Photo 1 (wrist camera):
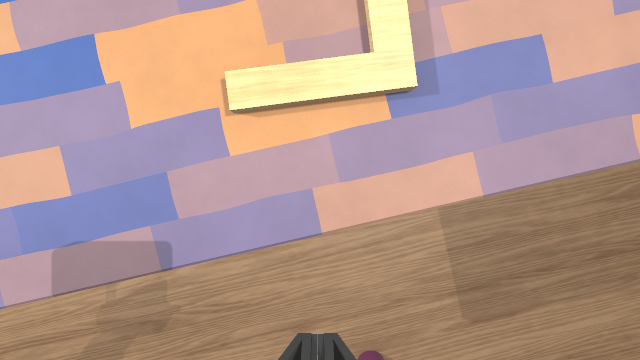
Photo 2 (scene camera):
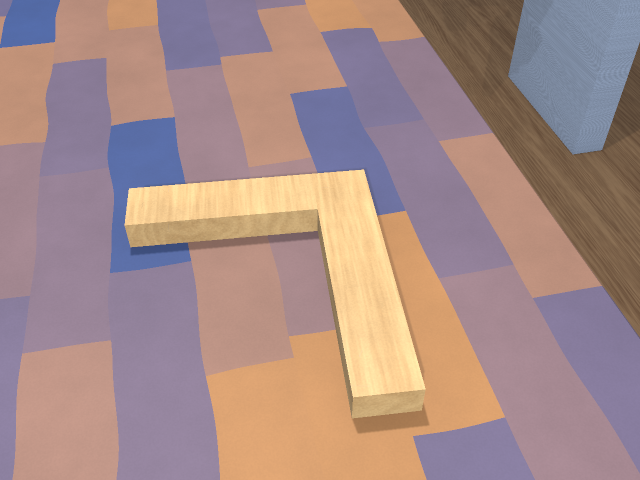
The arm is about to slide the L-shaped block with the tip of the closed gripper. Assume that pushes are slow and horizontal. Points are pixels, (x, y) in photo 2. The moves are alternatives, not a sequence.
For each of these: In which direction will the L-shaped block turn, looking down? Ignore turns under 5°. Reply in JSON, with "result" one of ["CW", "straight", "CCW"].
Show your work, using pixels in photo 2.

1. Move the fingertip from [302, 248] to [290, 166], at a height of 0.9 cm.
Center of mass: [300, 247]
Looking along the push, its line passes 0.1 cm right of the center of mass.
That leaves almost no lever to turn it.
Answer: {"result": "straight"}

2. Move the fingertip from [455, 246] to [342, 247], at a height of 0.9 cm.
Center of mass: [300, 247]
Looking along the push, its line passes 0.1 cm left of the center of mass.
That leaves almost no lever to turn it.
Answer: {"result": "straight"}
